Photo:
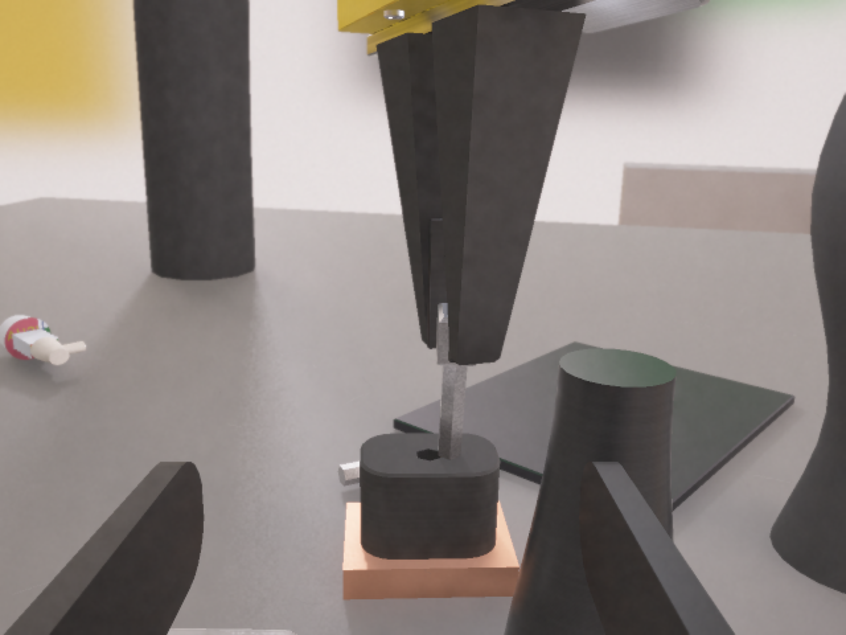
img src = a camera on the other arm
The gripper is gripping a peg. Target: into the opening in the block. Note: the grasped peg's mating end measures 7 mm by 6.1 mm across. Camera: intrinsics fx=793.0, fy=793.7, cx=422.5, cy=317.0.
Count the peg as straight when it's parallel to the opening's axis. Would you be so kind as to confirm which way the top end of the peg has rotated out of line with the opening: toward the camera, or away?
Toward
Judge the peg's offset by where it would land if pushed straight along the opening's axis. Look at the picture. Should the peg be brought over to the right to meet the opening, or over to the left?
left
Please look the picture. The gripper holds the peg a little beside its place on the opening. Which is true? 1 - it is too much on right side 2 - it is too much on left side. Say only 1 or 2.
1
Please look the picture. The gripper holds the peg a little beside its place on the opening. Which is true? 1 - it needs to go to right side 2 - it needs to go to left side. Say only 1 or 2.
2
